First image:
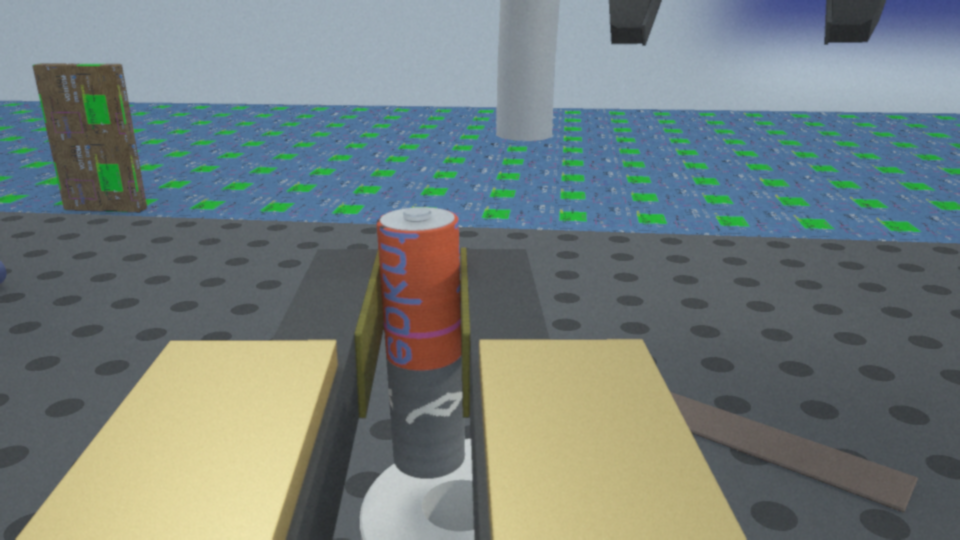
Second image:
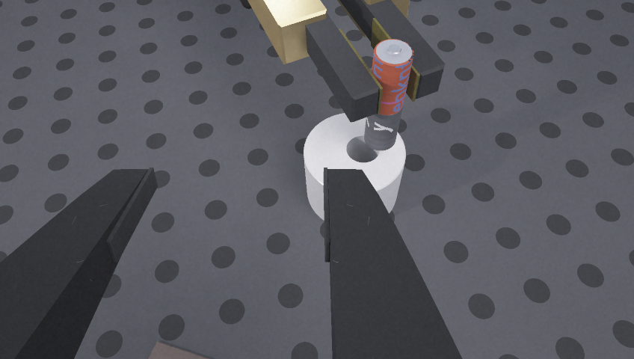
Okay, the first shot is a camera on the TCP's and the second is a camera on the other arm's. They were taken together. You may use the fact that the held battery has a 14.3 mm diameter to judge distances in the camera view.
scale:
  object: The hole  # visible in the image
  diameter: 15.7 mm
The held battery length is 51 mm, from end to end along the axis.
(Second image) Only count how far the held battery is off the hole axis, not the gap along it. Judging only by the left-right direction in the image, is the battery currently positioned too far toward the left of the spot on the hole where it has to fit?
No
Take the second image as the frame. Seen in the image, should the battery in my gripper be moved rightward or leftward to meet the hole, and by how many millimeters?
Leftward, 7.1 mm
